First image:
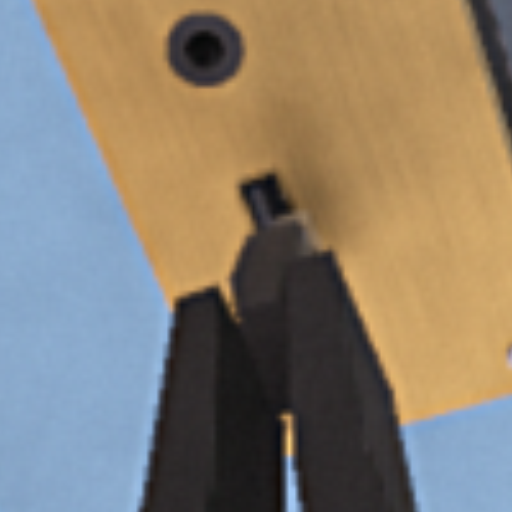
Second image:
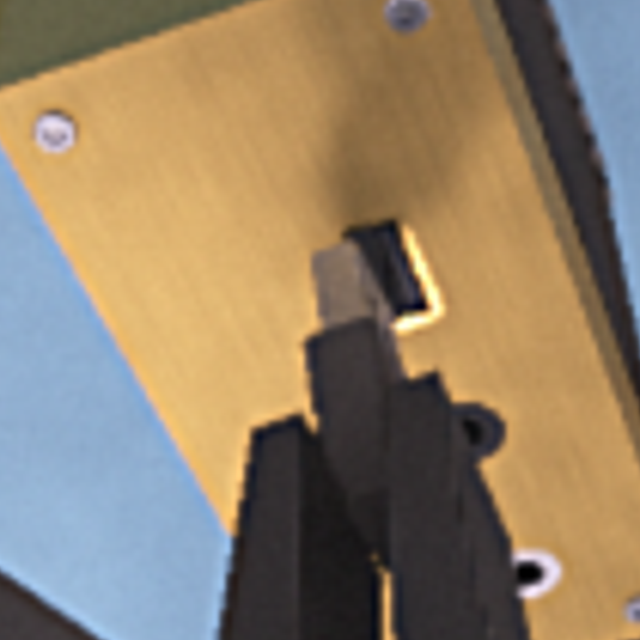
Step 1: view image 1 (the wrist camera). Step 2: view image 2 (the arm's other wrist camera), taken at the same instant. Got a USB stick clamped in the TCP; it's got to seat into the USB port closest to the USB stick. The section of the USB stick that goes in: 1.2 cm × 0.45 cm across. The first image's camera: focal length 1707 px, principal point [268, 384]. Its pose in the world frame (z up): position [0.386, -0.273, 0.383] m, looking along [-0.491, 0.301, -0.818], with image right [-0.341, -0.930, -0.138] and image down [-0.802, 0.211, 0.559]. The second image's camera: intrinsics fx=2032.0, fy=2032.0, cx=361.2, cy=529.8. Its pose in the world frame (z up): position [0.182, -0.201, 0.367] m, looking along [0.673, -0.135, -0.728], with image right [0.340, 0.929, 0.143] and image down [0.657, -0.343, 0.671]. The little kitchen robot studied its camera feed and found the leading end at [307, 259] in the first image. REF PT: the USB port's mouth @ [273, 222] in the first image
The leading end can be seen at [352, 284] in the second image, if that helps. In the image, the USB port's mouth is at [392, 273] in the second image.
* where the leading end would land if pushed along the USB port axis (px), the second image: [350, 254]
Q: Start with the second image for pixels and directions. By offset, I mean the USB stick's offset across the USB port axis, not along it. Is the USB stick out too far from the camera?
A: No
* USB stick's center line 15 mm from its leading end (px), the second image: [371, 402]
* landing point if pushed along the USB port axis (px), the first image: [308, 240]
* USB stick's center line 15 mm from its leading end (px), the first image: [294, 305]
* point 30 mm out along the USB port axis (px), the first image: [264, 351]
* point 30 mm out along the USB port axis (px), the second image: [410, 482]
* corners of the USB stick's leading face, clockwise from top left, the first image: [272, 219], [308, 207], [342, 299], [306, 309]
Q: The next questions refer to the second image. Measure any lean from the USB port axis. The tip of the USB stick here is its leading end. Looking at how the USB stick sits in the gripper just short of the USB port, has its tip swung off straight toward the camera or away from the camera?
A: Its tip has swung 8° toward the camera.
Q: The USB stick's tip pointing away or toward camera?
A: toward
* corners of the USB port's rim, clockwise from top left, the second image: [348, 233], [395, 218], [435, 311], [390, 325]
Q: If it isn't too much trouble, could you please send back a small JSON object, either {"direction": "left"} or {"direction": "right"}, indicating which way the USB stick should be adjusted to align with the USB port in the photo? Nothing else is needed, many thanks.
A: {"direction": "right"}
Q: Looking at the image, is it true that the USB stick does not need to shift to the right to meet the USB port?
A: No
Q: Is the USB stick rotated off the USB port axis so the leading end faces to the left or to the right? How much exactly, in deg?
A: 4° left
